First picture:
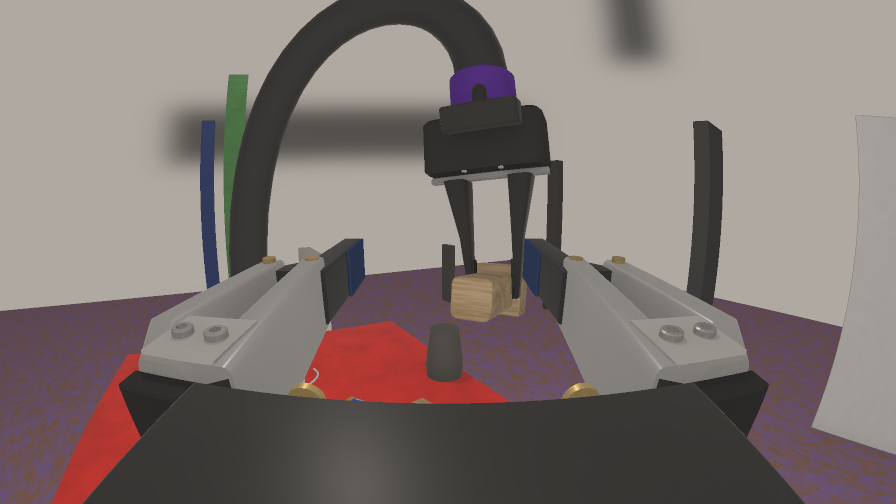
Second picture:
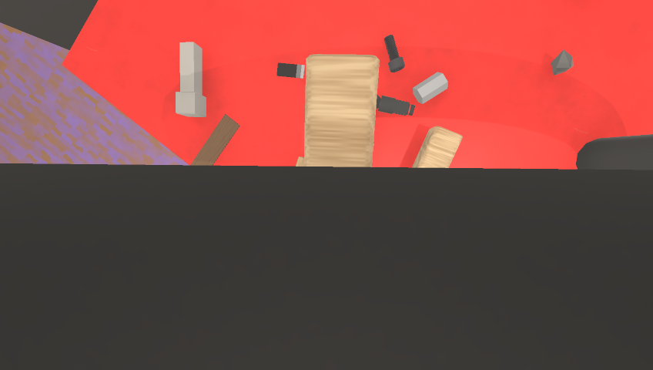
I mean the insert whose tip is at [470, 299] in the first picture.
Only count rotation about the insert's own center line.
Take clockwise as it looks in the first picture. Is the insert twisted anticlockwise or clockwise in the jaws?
clockwise
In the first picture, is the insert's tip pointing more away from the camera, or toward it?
toward
